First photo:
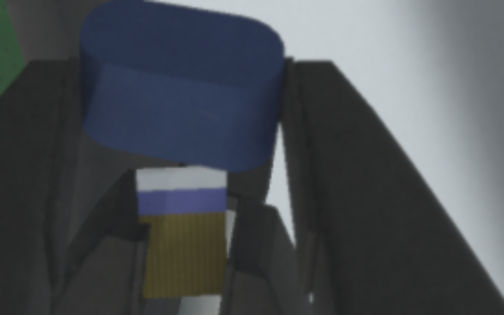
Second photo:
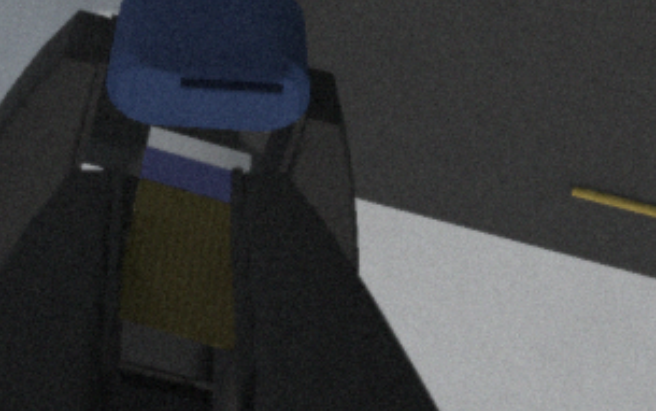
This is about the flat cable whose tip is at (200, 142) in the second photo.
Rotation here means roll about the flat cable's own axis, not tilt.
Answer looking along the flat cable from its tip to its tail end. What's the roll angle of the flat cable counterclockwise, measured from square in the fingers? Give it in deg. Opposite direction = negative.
+14
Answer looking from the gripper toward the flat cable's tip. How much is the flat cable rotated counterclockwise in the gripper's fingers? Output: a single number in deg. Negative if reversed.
-14
